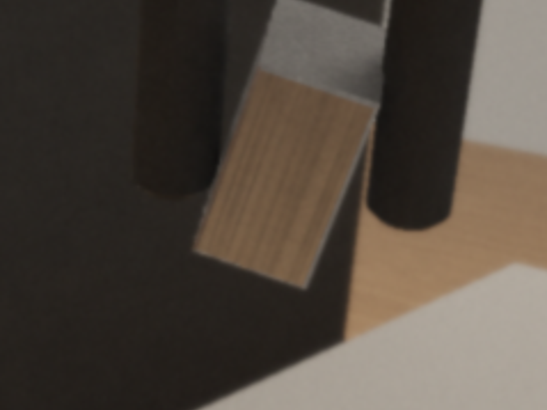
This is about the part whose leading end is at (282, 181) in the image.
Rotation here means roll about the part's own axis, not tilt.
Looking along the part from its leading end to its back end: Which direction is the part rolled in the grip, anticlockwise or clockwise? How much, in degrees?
clockwise, 14 deg
